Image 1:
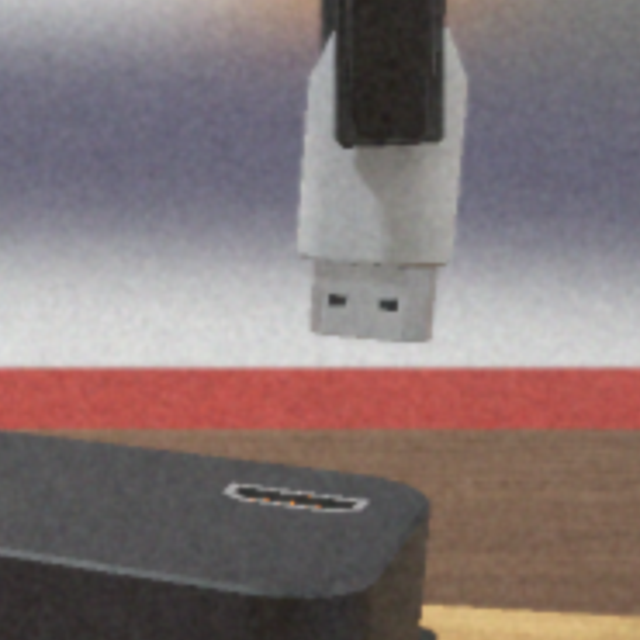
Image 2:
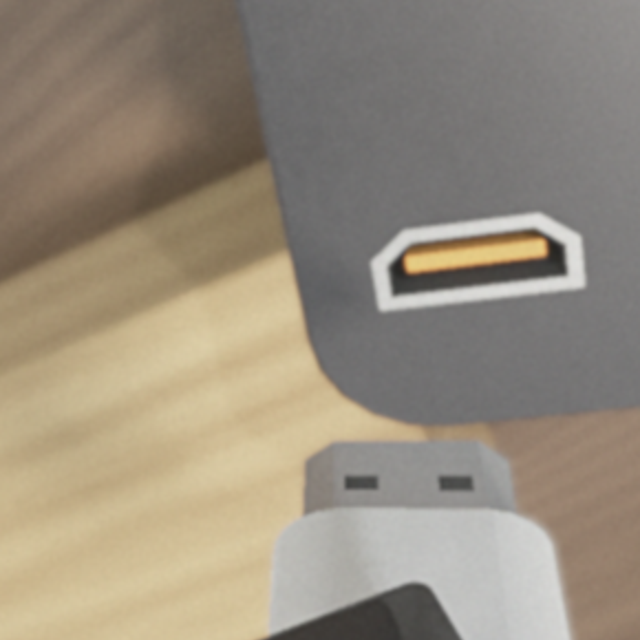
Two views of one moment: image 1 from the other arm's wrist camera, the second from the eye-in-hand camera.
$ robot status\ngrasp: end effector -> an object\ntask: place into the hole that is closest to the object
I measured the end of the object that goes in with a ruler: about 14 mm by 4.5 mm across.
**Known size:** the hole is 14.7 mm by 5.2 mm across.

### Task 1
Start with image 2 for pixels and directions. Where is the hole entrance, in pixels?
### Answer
(475, 260)
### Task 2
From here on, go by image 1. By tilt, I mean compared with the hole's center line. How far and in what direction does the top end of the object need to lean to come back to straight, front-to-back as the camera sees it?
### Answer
4° toward the camera
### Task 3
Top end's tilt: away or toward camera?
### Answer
away
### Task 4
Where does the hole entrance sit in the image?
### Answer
(292, 499)
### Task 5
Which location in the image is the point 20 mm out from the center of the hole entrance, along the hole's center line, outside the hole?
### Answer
(303, 338)
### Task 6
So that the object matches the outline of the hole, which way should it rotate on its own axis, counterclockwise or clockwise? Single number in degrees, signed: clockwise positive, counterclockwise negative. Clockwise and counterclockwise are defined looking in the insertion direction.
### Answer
-8
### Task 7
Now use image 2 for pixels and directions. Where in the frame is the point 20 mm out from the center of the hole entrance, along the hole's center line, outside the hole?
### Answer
(498, 414)
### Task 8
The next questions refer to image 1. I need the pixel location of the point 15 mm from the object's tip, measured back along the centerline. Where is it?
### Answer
(376, 211)
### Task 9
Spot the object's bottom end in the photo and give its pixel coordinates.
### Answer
(366, 337)
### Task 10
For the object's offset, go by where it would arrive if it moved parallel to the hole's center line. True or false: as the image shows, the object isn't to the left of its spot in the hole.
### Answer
True
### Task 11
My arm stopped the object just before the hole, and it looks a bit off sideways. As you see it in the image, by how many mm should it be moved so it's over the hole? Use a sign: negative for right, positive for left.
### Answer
+7 mm
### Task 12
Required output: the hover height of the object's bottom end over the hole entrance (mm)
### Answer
20 mm
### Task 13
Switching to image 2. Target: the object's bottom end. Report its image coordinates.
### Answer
(405, 462)
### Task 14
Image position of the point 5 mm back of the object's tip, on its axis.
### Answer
(408, 516)
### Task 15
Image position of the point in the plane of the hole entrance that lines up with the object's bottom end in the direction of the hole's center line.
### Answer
(399, 302)
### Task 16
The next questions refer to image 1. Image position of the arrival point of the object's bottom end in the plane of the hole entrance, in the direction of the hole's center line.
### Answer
(354, 500)
